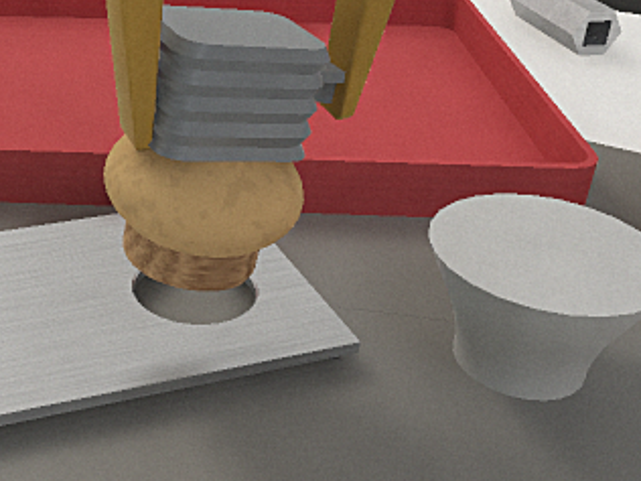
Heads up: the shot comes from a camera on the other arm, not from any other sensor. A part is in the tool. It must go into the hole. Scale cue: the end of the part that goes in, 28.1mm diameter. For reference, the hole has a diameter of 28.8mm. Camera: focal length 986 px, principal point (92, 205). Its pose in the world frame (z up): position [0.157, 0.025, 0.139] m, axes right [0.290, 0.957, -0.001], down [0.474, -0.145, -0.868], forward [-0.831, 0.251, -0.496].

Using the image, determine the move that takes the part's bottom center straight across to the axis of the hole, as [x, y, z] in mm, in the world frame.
[-17.3, 9.7, 0.0]
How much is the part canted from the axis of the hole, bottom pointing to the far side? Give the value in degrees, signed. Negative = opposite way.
-4
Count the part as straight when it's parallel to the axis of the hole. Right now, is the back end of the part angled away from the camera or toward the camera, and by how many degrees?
Away from the camera, 4 degrees
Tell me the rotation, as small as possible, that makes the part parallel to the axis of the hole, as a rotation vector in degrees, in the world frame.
[9, 1, 0]
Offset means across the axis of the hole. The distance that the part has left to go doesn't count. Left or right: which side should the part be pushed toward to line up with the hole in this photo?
right
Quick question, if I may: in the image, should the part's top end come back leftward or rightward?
It should come back 8° leftward.
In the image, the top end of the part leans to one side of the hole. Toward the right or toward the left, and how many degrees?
Toward the right, 8°
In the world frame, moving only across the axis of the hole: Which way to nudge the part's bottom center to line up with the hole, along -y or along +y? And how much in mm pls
+y, 9.7 mm
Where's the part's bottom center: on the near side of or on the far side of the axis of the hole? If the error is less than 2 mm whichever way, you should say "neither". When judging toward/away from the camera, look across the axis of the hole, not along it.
near side
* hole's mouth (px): (194, 286)
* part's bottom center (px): (187, 257)
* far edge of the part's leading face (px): (188, 228)
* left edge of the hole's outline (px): (134, 282)
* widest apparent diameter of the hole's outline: 122 px
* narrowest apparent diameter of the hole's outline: 69 px
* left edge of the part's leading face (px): (124, 245)
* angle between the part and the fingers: 11 degrees
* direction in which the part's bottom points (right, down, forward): [-0.14, 0.89, 0.44]
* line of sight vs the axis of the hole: 56 degrees
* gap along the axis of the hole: 20.8 mm
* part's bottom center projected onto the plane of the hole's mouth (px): (183, 337)
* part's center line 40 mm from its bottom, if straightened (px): (197, 78)
